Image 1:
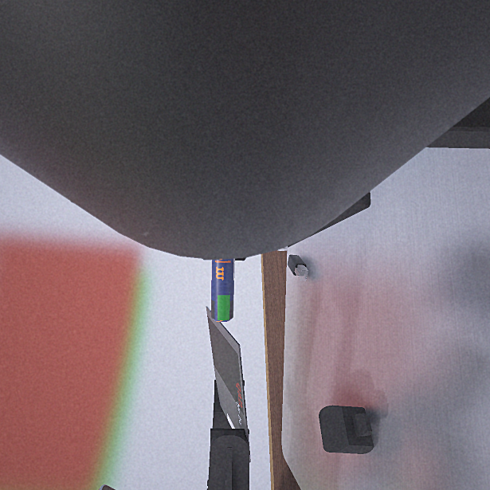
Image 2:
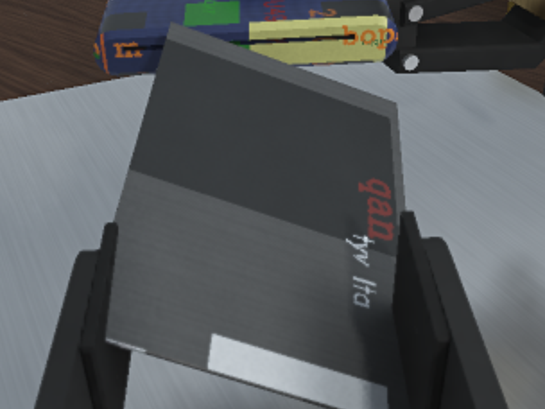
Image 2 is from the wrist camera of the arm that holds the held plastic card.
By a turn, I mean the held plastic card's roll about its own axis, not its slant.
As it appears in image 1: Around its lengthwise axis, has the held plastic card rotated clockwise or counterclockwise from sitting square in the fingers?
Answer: counterclockwise
